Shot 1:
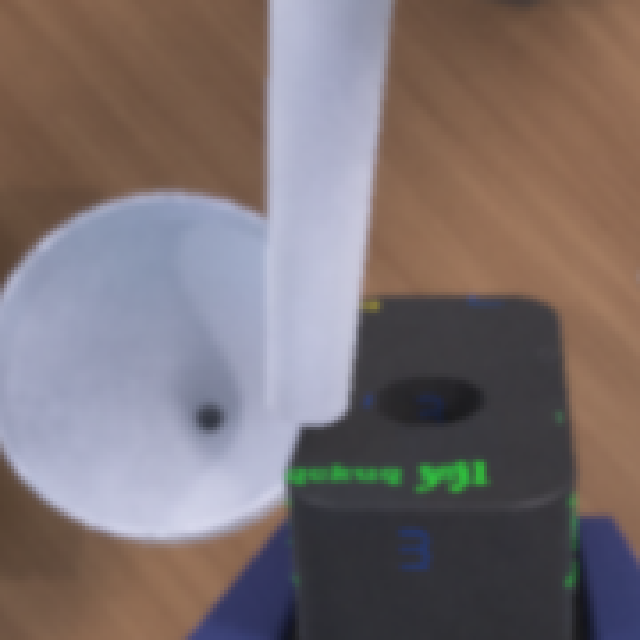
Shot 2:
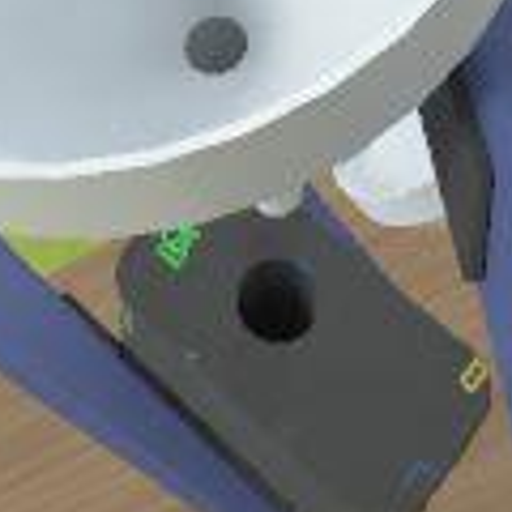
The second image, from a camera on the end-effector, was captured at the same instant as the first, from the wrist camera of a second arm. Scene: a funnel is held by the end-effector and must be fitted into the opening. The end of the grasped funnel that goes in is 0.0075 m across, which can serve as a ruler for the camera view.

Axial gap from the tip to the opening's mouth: 3 mm
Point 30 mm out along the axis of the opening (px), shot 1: (417, 10)
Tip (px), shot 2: (277, 189)
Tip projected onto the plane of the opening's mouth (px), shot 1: (310, 441)

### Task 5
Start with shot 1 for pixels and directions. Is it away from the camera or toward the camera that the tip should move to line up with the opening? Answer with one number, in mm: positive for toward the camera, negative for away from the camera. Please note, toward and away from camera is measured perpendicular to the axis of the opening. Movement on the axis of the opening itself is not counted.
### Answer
-6

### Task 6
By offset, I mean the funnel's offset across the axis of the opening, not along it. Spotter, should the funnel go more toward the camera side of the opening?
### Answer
No

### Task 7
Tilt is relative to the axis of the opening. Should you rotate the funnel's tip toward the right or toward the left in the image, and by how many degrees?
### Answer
Toward the right, 7.1°

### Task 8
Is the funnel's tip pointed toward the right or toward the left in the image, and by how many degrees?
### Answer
Toward the left, 7.1°
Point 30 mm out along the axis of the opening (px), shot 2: (294, 197)
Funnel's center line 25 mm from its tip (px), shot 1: (326, 73)
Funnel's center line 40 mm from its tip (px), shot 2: (209, 29)
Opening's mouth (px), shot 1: (429, 399)

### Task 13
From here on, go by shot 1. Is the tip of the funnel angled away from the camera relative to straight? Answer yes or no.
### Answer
yes

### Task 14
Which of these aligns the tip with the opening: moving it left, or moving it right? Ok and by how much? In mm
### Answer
Right, 9 mm
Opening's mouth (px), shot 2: (277, 300)
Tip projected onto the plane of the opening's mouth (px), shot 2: (275, 200)
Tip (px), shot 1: (307, 401)
